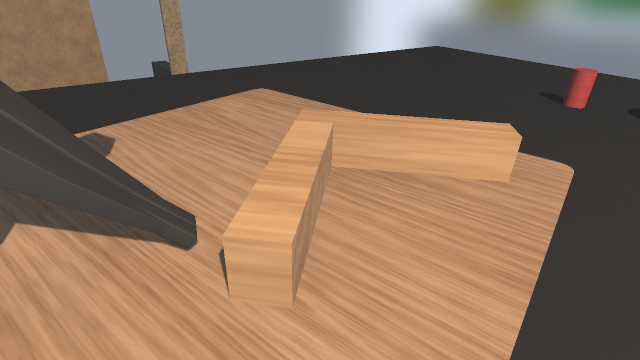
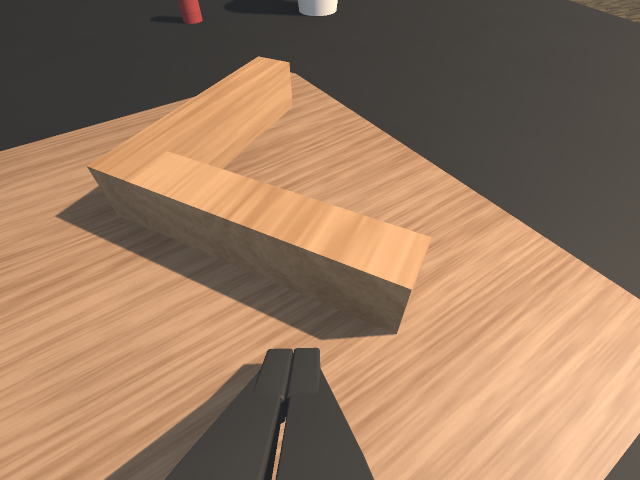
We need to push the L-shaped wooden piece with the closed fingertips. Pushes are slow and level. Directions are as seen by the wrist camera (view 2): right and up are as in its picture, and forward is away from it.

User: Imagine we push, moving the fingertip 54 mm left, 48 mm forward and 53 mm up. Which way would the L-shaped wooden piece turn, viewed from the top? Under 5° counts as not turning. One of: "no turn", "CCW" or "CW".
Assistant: no turn
